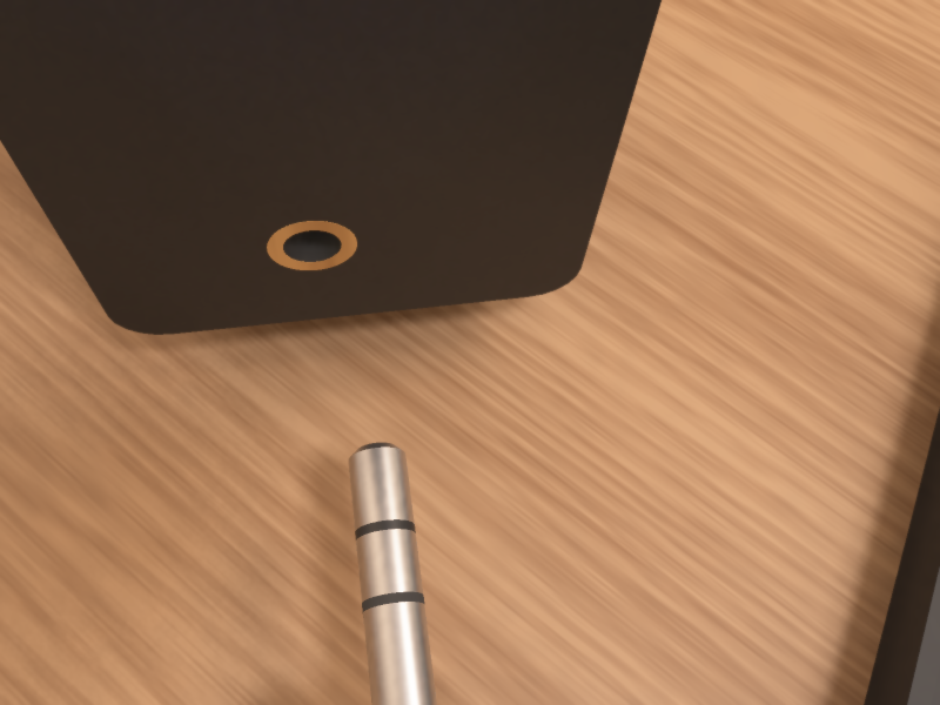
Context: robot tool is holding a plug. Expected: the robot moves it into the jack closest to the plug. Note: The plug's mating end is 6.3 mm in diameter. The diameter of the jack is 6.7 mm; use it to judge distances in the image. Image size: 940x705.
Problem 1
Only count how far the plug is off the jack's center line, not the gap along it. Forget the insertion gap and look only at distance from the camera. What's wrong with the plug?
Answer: Too far from the camera.
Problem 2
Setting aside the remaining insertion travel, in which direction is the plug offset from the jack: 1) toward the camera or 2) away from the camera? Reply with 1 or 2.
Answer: 2
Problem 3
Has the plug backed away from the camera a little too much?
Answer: Yes
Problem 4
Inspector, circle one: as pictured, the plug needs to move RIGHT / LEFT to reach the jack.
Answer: Left
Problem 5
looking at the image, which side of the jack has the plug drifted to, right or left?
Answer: right
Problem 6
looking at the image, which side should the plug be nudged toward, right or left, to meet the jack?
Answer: left
